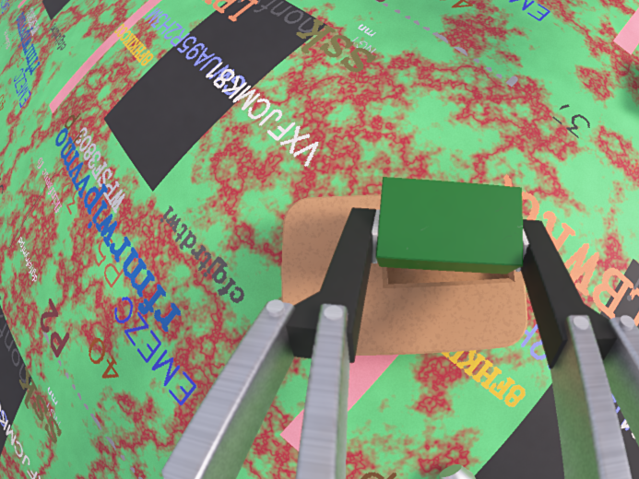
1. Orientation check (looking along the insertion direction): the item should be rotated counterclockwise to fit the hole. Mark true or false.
True
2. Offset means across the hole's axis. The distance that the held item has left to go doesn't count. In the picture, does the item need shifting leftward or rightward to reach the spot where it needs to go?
It needs shifting rightward.
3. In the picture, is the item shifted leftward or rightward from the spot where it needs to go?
It's shifted leftward.
